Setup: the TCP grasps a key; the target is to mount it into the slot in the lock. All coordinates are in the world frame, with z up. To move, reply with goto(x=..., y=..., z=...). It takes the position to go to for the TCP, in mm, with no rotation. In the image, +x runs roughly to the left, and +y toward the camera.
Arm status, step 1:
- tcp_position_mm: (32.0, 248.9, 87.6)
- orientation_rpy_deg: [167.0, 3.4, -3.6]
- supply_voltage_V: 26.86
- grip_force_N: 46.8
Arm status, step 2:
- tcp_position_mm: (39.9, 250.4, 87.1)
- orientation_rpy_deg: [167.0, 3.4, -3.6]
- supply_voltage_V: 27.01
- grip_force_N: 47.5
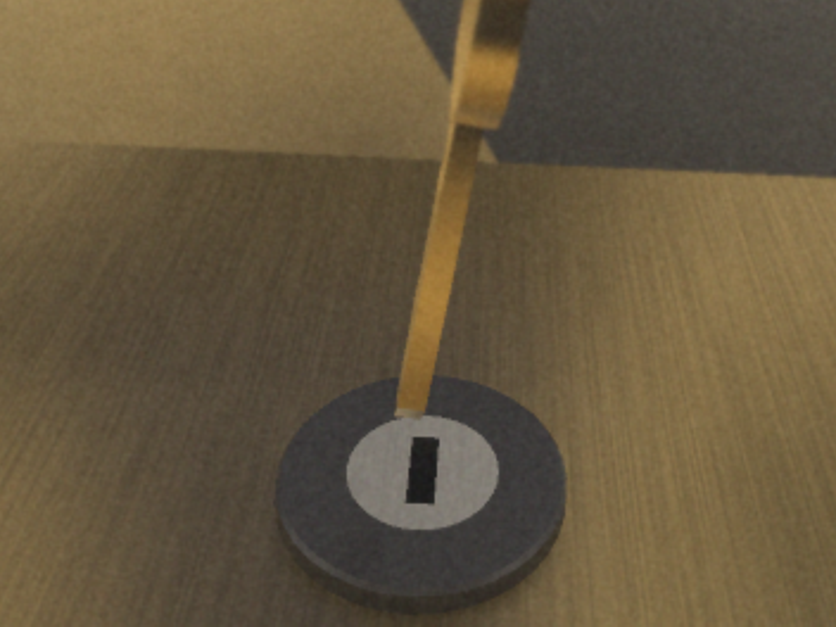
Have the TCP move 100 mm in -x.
goto(x=-60.1, y=250.4, z=87.1)

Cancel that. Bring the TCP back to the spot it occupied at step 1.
goto(x=32.0, y=248.9, z=87.6)

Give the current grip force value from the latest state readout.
47.5 N
